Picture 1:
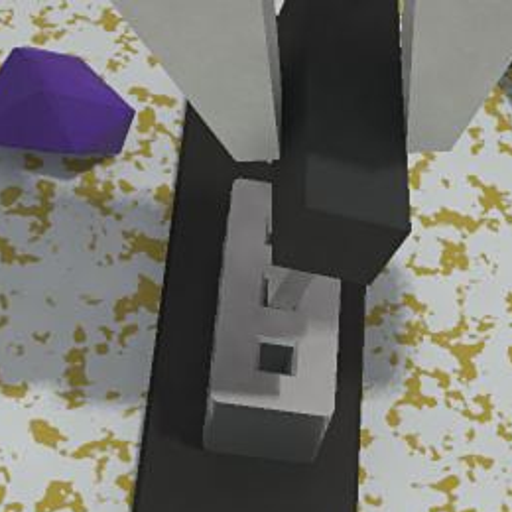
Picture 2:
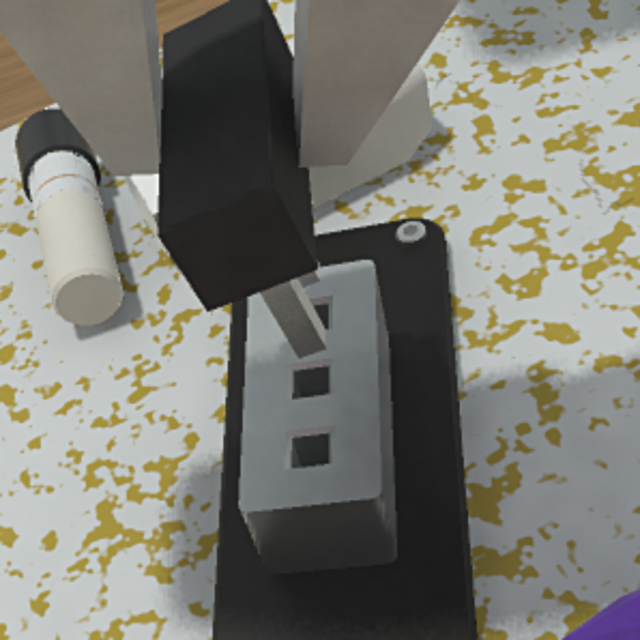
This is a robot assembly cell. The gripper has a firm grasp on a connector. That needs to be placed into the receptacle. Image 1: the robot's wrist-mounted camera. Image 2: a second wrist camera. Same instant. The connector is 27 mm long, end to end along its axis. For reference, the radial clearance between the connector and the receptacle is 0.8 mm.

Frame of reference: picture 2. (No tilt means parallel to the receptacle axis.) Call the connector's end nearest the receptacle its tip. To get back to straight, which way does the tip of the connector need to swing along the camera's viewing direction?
Away from the camera
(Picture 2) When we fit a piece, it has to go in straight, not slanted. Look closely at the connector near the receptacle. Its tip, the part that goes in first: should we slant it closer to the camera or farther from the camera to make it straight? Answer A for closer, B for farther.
B
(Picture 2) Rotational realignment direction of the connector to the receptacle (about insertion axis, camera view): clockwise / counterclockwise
clockwise
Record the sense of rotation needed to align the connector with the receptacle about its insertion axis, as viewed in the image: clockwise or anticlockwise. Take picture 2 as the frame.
clockwise
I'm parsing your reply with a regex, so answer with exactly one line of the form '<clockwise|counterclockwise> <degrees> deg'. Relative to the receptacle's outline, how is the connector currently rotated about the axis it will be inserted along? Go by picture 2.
counterclockwise 5 deg
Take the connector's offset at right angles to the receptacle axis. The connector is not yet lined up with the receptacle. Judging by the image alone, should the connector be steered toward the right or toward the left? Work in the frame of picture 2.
Toward the left
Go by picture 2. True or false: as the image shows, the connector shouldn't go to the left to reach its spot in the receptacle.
False
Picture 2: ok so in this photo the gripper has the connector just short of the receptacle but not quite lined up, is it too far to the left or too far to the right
too far to the right
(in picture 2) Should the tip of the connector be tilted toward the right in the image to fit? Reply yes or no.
no
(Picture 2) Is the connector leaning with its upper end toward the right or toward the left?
Its upper end is leaning toward the left.
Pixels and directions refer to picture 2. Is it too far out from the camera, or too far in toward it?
Too far out from the camera, 0.9 mm.
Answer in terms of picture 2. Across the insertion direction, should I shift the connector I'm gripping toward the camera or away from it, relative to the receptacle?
I should shift it toward the camera.
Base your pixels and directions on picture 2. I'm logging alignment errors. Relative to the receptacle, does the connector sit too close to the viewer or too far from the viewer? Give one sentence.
It sits too far from the viewer.
